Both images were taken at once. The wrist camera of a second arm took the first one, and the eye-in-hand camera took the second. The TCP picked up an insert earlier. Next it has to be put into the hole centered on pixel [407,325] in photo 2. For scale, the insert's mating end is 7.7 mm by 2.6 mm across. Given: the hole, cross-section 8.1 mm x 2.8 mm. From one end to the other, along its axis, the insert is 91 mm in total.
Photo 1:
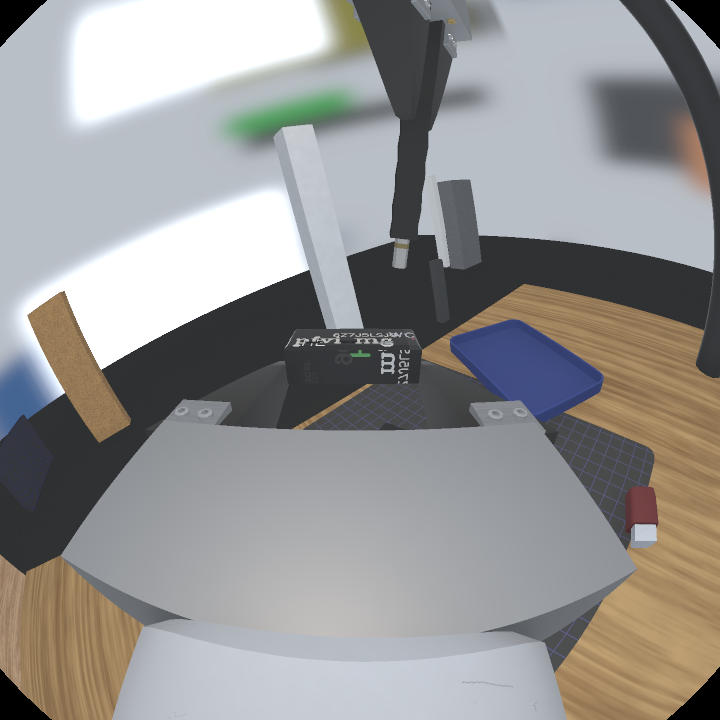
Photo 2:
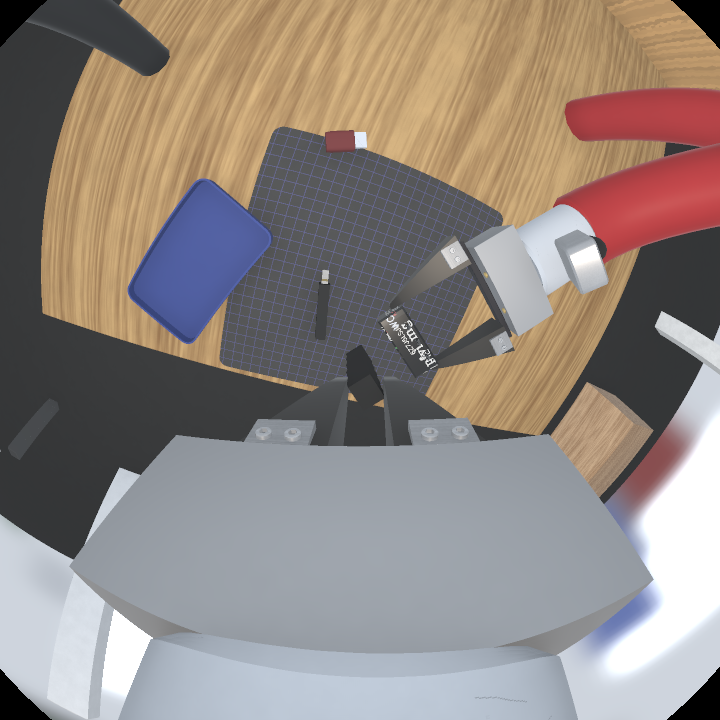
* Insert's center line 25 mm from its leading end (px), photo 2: x=359, y=360
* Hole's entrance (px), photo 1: x=384, y=341
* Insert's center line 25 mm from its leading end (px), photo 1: x=404, y=223
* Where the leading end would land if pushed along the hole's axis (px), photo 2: x=359, y=342

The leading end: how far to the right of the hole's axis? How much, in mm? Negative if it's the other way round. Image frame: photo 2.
-41.5
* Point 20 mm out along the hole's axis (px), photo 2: x=411, y=332

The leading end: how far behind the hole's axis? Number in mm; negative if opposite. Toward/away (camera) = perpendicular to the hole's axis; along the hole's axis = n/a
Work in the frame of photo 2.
6.7

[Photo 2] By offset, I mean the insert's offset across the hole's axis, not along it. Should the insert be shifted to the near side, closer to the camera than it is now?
Yes
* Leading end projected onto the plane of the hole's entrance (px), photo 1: x=397, y=315
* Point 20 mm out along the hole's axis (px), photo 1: x=386, y=297
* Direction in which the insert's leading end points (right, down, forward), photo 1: [-0.07, 0.83, 0.55]
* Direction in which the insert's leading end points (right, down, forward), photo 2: [-0.05, -0.21, 0.98]

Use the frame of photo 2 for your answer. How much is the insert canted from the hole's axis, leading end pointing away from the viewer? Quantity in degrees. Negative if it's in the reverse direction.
7
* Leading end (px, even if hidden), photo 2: x=357, y=352
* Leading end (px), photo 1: x=399, y=267

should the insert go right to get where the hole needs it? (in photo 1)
no

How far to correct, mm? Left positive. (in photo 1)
5.8 mm
